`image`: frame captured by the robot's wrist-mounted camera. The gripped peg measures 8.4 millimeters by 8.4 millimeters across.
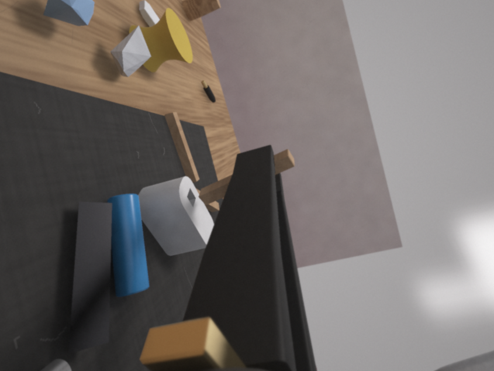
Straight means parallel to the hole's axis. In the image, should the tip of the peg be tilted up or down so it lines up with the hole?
up
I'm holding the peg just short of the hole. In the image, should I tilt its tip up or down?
Up
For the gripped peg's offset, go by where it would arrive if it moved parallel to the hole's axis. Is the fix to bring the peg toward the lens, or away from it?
Toward the lens, 2.4 mm.
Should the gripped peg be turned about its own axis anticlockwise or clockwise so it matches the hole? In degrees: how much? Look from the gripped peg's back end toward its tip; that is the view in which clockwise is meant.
Unclear from this view: somewhere between 32 degrees clockwise and 6 degrees anticlockwise. A closer look or another angle would help.
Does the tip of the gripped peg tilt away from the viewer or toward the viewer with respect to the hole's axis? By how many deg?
away, 10 degrees
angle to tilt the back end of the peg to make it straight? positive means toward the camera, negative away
-10°
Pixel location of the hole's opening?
(191, 197)
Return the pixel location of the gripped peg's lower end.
(202, 197)
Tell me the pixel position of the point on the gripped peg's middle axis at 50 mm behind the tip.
(266, 168)
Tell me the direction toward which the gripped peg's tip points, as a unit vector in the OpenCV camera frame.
[-0.86, 0.40, 0.30]
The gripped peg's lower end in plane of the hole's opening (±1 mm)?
no
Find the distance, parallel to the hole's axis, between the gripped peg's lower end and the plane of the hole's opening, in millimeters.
7.0 mm
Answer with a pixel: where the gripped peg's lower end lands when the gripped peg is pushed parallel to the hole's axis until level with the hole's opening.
(193, 199)
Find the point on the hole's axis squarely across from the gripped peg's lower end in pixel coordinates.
(201, 195)
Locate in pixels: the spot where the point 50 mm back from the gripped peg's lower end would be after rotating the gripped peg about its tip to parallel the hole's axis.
(273, 179)
